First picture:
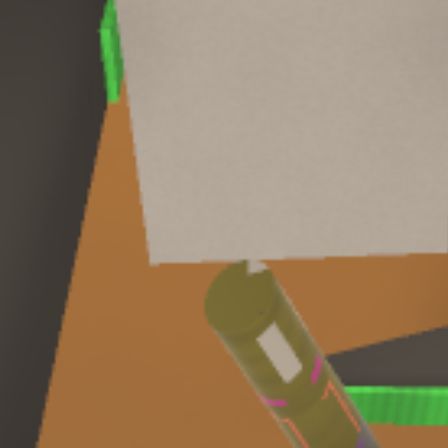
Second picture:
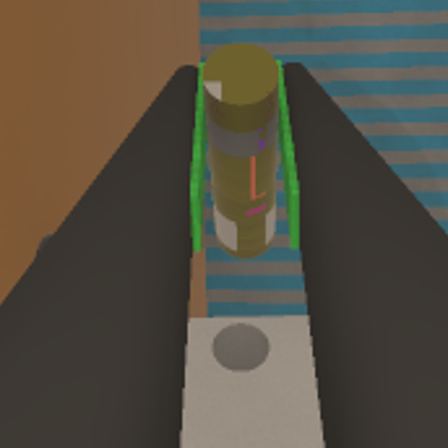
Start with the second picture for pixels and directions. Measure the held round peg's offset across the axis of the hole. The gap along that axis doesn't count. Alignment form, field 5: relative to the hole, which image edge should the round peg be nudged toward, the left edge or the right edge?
Left edge

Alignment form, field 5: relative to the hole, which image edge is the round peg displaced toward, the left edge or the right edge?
Right edge

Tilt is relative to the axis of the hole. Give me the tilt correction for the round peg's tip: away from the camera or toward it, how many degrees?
Toward the camera, 21°

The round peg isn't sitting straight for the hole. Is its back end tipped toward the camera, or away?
Toward

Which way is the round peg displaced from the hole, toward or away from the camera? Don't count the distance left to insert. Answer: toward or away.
away

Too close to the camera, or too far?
Too far.

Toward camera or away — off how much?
1 mm away from the camera.
